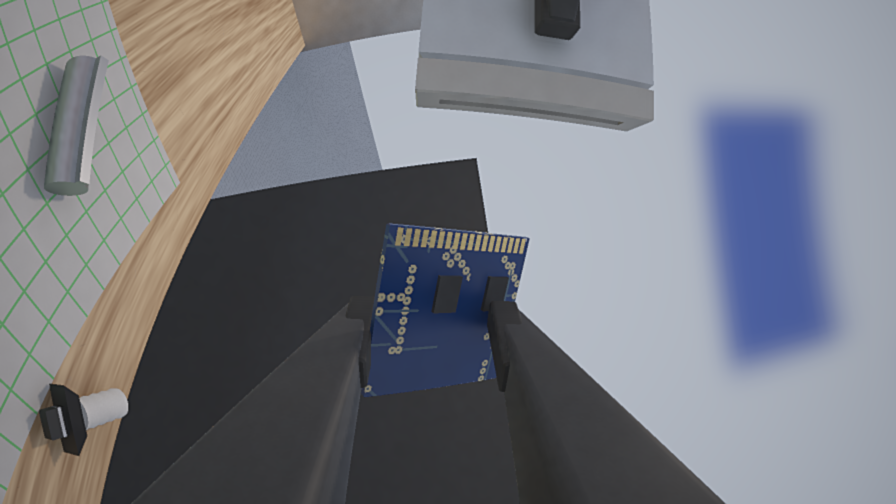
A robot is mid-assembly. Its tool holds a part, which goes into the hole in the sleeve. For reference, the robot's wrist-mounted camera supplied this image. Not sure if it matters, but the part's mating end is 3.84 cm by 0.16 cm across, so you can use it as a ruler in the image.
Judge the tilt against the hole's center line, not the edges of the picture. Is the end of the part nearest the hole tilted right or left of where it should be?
right
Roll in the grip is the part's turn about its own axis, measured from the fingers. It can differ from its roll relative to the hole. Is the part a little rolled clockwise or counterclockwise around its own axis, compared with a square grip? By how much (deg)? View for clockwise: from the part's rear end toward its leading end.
clockwise, 31.1 degrees
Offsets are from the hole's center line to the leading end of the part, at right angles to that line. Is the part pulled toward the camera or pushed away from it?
pushed
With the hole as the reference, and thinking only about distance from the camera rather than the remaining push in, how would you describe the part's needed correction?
Closer to the camera
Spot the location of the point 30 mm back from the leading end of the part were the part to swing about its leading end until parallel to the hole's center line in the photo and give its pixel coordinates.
(456, 361)
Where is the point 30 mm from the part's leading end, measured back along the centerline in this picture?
(441, 354)
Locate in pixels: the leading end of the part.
(466, 231)
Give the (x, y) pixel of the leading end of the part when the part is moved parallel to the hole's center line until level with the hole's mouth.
(474, 112)
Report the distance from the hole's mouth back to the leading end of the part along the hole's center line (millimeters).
27 mm
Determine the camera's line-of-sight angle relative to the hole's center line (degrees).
75.1 degrees
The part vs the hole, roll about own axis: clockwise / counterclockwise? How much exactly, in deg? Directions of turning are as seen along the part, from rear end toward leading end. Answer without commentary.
clockwise, 31.4 degrees
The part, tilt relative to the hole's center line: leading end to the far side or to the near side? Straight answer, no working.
near side
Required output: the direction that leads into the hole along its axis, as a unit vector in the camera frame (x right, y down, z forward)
[0.07, -0.99, -0.08]
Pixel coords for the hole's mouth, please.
(534, 111)
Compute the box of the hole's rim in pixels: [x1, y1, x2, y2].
[438, 99, 624, 125]
